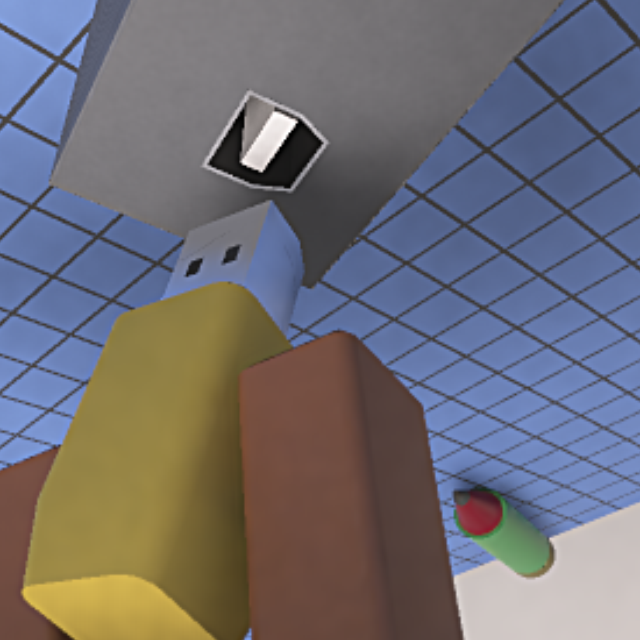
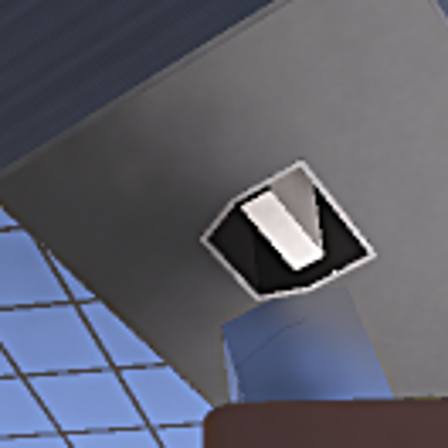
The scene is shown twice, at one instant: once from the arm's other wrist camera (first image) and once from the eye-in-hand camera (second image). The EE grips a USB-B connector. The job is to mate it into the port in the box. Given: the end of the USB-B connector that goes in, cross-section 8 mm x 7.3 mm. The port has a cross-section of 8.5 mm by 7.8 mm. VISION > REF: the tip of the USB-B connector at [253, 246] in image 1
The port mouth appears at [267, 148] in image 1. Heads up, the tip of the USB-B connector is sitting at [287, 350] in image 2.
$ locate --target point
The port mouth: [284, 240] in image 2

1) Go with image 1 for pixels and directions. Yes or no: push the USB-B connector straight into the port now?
No. Swing the USB-B connector's back end 9 degrees right and 3 degrees away from the camera, pivoting on its tip. Roll it 30 degrees counterclockwise, as seen from its back end. Move the USB-B connector 0.5 mm right and 1.2 mm toward the camera. Then guide it straight in.
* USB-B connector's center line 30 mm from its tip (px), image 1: [150, 559]
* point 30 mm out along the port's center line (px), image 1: [246, 434]
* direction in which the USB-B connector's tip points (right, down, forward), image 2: [-0.26, -0.71, 0.66]
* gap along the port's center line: 10.7 mm
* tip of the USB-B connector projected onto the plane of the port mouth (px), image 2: [272, 226]
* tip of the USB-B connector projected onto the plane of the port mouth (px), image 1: [260, 159]
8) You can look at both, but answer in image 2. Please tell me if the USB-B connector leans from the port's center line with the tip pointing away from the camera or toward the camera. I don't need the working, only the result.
away
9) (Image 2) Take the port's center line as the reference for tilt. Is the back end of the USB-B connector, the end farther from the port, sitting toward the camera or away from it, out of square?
Toward the camera
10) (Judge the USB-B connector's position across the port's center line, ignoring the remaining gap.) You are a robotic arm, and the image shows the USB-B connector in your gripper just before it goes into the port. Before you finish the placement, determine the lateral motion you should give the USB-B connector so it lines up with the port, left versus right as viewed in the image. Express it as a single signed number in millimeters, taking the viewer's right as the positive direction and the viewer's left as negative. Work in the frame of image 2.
+0.6 mm
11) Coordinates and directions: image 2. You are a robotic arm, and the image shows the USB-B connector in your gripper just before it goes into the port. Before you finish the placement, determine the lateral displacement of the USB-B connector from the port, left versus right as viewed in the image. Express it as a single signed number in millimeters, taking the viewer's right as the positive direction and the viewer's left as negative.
-0.6 mm
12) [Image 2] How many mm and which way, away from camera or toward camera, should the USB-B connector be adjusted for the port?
1.2 mm away from the camera.
